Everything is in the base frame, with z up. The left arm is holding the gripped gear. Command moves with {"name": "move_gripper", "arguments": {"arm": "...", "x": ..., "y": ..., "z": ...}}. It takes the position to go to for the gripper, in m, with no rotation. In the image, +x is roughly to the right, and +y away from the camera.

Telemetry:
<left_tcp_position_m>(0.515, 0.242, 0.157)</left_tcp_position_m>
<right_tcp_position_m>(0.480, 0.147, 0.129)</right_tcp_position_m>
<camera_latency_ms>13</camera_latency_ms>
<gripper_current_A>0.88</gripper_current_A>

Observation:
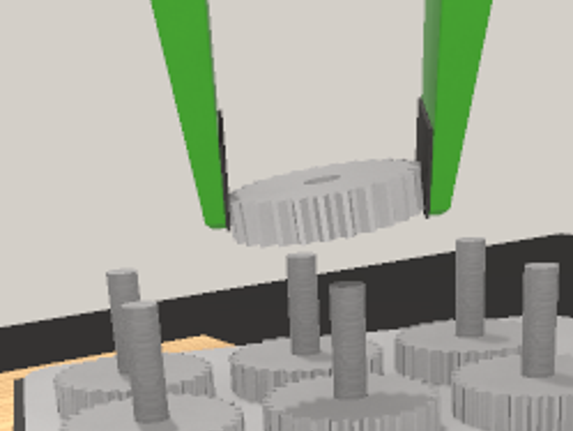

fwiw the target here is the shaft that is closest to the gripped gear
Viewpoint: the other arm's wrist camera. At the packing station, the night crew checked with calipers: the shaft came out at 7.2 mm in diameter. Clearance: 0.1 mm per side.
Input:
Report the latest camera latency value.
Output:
13 ms
